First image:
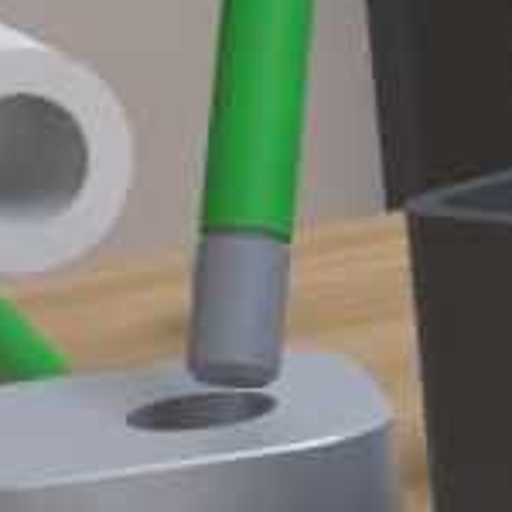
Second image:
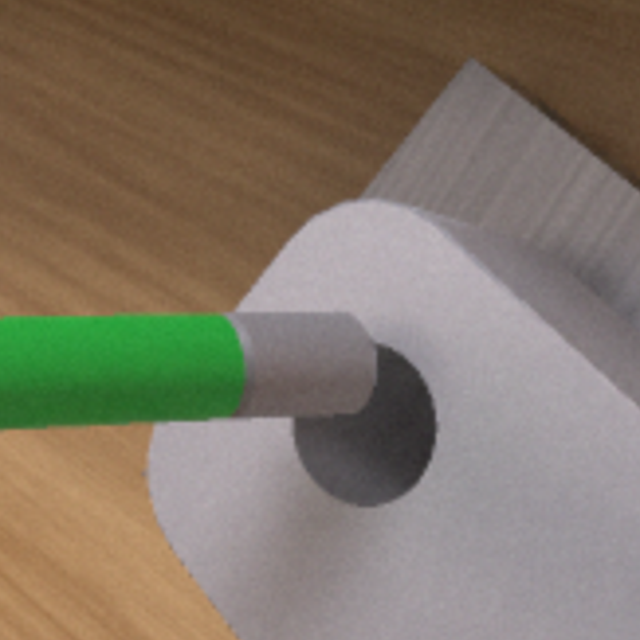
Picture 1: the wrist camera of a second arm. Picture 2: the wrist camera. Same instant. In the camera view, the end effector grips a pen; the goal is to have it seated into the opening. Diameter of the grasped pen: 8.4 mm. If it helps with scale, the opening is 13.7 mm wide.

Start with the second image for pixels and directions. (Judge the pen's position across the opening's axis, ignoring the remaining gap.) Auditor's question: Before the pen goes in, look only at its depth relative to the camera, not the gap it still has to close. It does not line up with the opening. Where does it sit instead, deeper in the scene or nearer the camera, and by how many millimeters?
Nearer the camera, 0.7 mm
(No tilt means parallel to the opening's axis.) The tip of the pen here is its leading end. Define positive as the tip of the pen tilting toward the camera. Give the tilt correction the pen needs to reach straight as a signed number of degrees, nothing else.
-24
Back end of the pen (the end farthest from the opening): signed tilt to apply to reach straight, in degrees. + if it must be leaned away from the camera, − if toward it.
-24°
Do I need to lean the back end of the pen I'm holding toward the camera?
Yes.
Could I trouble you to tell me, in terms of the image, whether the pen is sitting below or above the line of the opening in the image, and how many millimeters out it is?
Above, 4.9 mm
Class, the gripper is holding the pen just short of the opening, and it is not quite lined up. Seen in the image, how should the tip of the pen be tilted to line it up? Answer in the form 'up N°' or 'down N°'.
down 8°
